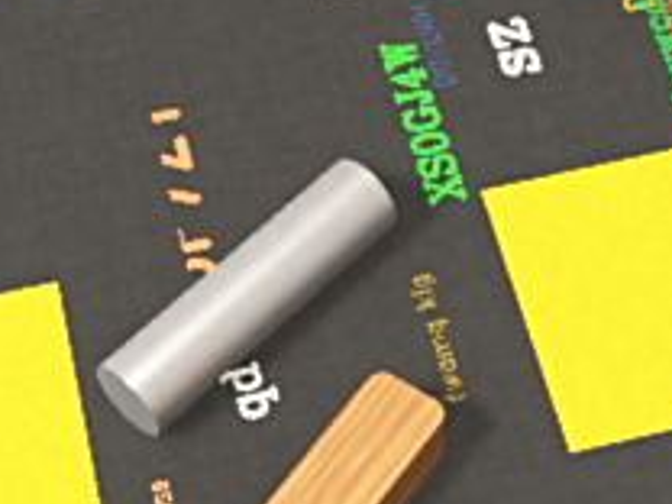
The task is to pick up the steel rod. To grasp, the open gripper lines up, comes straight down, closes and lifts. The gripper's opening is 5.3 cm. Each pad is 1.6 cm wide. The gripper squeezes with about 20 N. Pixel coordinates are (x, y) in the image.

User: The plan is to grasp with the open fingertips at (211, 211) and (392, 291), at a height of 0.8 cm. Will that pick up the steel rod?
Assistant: Yes
